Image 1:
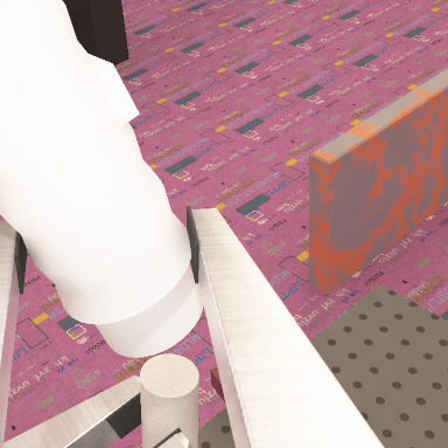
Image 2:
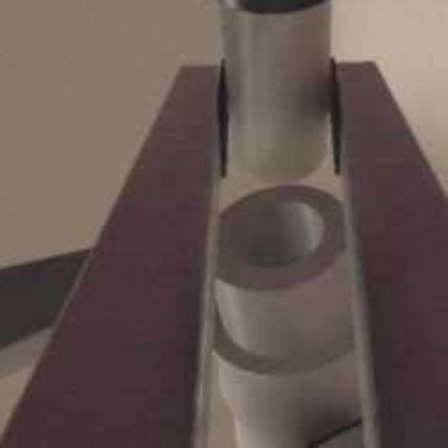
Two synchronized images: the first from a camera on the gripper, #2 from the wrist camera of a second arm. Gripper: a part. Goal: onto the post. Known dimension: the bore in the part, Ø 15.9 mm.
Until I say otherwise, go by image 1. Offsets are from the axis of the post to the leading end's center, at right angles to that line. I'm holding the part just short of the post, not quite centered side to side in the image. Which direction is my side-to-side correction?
Rightward.

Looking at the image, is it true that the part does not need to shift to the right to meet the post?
No

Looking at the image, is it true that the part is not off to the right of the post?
Yes

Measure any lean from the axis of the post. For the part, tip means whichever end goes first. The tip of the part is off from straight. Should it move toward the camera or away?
toward

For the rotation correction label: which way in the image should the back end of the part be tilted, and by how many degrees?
Right, 24°

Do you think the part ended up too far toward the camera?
Yes
